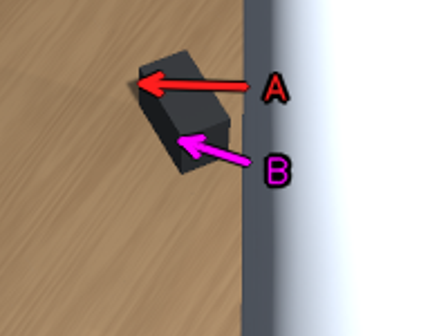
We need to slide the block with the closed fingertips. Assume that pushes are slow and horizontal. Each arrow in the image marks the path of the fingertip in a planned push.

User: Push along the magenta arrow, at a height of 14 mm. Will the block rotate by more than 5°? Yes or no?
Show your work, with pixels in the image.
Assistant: The push goes from (247, 162) to (182, 141).
In the image, it goes mostly left.
The center of mass is at (183, 111).
The push's line passes below the center of mass.
Pushing left, below the center of mass, turns it clockwise.
Answer: Yes
